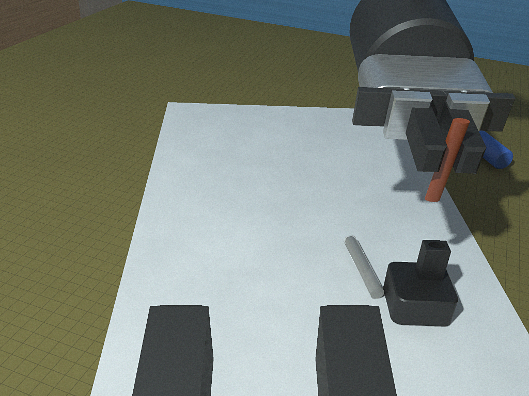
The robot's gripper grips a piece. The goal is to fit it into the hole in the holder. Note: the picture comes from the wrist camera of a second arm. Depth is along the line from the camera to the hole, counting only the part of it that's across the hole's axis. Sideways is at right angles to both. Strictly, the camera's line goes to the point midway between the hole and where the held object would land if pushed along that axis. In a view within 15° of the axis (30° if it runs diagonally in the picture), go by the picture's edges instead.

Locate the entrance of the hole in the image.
[436, 245]
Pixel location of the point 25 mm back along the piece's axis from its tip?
[444, 165]
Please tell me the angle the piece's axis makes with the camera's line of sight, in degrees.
51
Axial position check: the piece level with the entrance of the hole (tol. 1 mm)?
no
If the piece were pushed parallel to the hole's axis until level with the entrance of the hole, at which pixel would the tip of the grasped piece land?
[422, 236]
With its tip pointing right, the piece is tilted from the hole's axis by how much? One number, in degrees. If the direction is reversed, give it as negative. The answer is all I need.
-5
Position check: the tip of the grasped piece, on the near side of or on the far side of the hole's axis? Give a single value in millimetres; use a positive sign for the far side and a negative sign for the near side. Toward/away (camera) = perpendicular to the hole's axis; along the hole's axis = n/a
5.4
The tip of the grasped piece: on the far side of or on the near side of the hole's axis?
far side
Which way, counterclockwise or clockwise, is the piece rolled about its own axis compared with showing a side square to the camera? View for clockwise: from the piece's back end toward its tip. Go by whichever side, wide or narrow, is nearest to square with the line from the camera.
counterclockwise
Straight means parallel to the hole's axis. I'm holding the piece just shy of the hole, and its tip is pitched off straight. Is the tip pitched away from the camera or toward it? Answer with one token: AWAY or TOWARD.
AWAY
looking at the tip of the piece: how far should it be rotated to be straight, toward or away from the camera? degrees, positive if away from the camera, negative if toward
-9°
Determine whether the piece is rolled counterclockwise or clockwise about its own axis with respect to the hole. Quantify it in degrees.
Hard to tell from this view: somewhere between 7° clockwise and 21° counterclockwise. A closer look or another angle would help.
